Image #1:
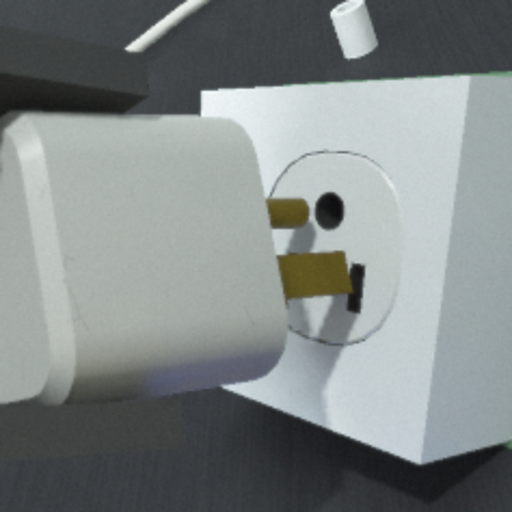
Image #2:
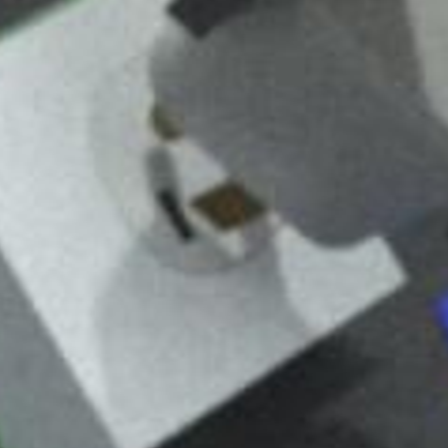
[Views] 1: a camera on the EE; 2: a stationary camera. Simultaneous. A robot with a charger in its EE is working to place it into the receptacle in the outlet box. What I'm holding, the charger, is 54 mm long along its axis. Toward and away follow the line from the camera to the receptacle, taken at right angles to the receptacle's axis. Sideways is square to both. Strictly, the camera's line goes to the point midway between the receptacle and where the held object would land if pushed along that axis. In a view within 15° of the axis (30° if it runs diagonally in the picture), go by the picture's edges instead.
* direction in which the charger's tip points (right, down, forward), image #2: [-0.71, 0.30, 0.63]
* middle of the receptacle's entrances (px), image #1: (325, 249)
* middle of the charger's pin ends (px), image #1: (307, 249)
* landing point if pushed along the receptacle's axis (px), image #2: (186, 162)
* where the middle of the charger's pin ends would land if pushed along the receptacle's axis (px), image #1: (321, 248)
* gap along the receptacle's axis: 3.0 mm
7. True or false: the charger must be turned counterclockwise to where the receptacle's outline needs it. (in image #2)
False
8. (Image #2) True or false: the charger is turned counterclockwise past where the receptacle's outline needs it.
True
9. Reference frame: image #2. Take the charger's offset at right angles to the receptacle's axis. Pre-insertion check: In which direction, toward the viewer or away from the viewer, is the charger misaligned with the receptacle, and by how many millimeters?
Toward the viewer, 0.8 mm
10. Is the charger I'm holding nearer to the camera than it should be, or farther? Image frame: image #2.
It's nearer than it should be.
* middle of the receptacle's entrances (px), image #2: (191, 160)
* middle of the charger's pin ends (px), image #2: (199, 156)
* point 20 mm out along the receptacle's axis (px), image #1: (225, 259)
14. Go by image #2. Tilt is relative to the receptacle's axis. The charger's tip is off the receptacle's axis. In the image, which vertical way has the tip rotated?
Down
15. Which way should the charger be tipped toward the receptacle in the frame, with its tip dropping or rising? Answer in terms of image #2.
rising
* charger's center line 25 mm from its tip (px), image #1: (179, 257)
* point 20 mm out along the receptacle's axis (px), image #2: (278, 119)
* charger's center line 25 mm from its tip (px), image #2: (308, 99)
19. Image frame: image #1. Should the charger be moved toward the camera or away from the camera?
toward the camera
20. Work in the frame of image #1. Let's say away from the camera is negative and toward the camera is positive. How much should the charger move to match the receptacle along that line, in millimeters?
+0.8 mm
